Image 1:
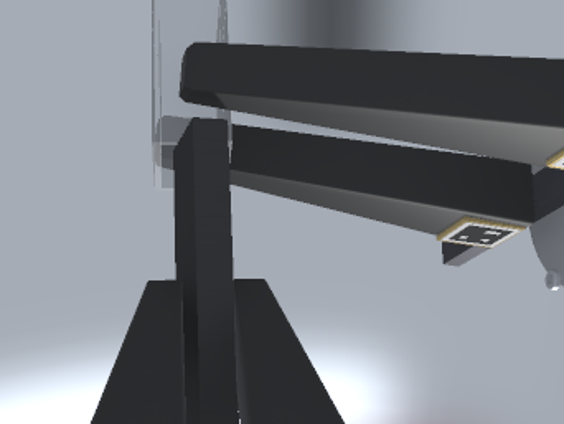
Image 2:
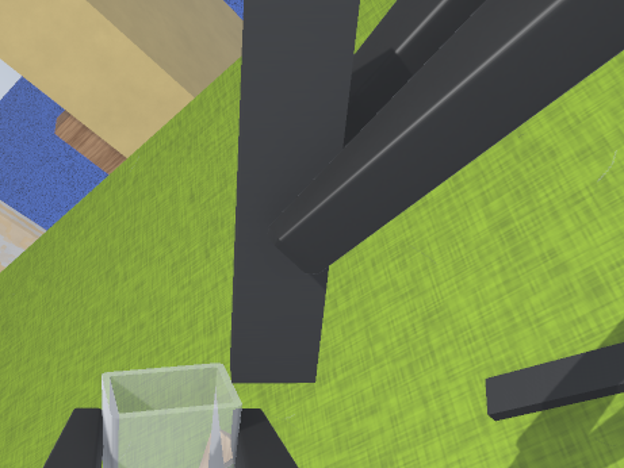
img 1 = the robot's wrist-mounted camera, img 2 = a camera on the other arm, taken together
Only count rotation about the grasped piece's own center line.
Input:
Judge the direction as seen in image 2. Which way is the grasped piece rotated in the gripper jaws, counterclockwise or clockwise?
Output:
Clockwise
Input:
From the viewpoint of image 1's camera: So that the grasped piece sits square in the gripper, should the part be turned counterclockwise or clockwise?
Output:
Counterclockwise
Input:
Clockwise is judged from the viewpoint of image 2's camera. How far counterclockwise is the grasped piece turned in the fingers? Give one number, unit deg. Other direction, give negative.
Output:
-12
